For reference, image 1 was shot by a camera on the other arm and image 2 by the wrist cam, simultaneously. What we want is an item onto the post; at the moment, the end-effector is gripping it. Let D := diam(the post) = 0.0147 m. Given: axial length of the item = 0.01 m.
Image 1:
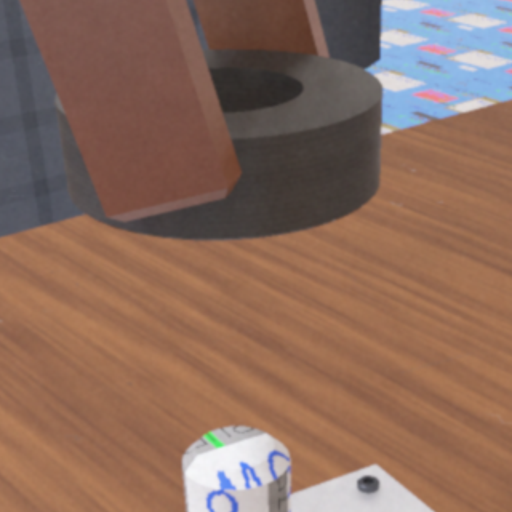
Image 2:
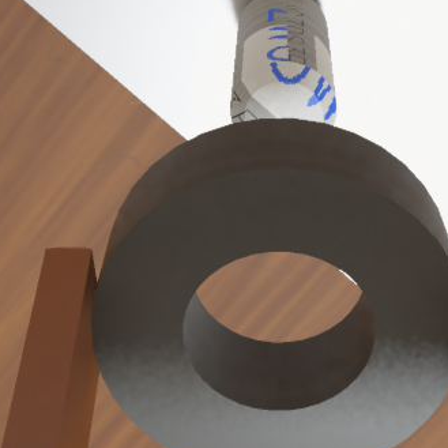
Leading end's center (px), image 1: (225, 182)
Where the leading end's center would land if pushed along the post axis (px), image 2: (279, 113)
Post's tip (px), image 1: (235, 446)
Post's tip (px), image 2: (283, 117)

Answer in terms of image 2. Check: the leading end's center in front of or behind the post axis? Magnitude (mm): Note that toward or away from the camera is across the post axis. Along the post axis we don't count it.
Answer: 1 mm in front
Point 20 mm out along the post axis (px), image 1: (227, 308)
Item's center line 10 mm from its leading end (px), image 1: (220, 89)
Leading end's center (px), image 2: (279, 269)
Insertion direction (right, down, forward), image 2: [0.00, -0.34, 0.94]
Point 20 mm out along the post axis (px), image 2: (284, 195)
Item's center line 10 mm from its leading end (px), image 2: (279, 333)
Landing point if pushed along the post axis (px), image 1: (240, 445)
